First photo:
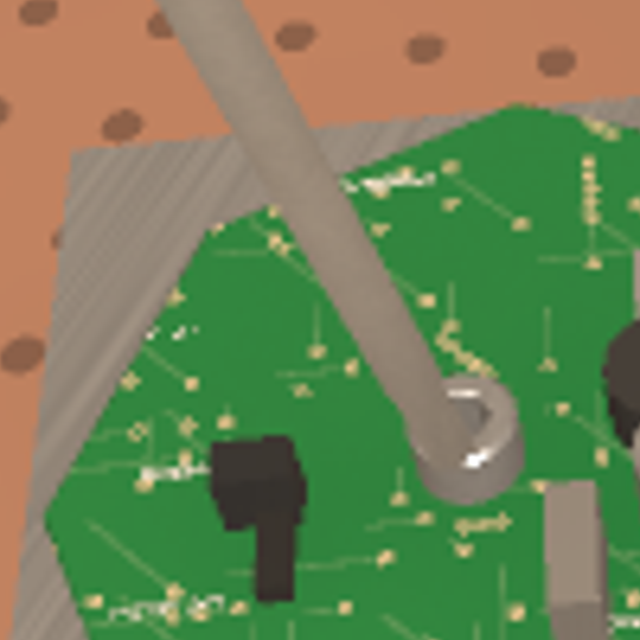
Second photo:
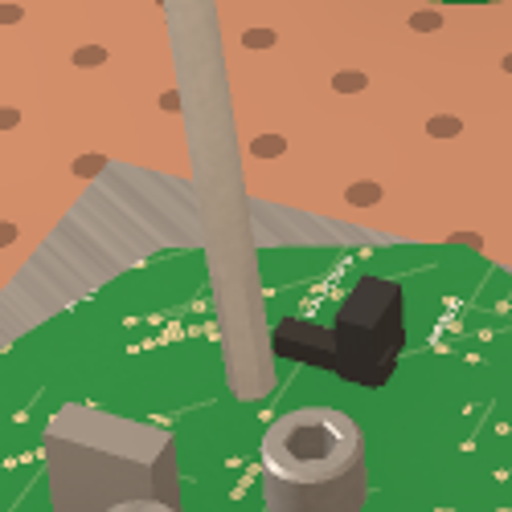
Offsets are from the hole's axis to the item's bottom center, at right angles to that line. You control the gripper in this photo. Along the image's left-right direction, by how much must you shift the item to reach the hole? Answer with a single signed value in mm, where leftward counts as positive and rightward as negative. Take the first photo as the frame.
-1.1 mm
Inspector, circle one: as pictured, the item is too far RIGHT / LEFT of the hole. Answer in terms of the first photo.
Left
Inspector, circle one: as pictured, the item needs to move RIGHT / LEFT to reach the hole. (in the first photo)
Right
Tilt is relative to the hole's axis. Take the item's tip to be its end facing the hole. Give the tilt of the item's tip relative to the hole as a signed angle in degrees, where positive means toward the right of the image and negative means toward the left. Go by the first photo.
+6°
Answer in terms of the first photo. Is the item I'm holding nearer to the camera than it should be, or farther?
It's nearer than it should be.
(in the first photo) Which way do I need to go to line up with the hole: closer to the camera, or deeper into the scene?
Deeper into the scene.
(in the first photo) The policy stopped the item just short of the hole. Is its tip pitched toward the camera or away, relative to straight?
Its tip is pitched away from the camera.
